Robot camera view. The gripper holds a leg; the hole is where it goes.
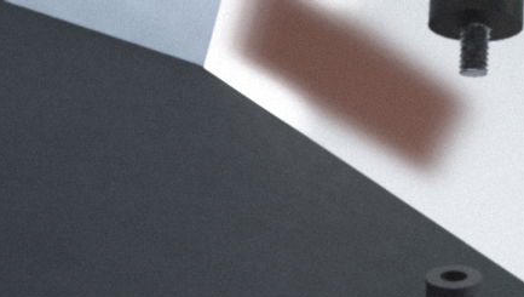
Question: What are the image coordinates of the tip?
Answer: [473, 74]
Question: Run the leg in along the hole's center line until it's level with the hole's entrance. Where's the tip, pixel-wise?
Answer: [469, 263]
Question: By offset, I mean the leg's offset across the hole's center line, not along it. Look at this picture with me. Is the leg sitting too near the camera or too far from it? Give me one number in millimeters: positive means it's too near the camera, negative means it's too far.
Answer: -12.7 mm
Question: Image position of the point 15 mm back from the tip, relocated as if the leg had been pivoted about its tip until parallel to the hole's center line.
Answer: [474, 19]
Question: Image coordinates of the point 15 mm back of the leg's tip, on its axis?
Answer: [475, 20]
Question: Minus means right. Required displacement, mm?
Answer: 6.2 mm
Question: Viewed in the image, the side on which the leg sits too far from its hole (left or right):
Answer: Right
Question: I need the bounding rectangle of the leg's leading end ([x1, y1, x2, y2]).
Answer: [459, 71, 487, 77]
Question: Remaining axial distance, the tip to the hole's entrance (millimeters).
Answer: 67.9 mm
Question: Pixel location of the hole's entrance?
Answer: [453, 275]
